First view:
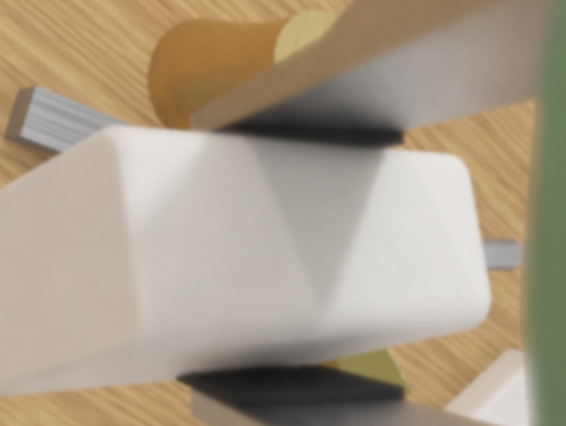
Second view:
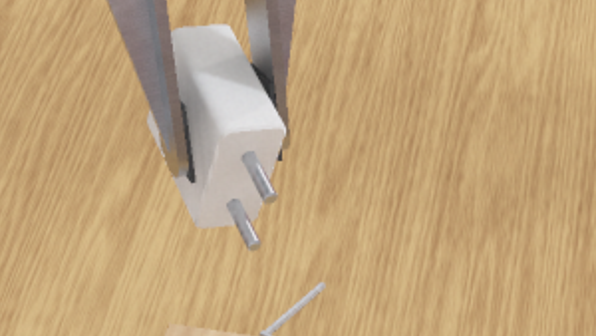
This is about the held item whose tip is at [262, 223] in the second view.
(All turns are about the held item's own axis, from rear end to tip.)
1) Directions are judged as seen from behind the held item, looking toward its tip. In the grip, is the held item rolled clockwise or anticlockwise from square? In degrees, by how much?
Anticlockwise, 13 deg
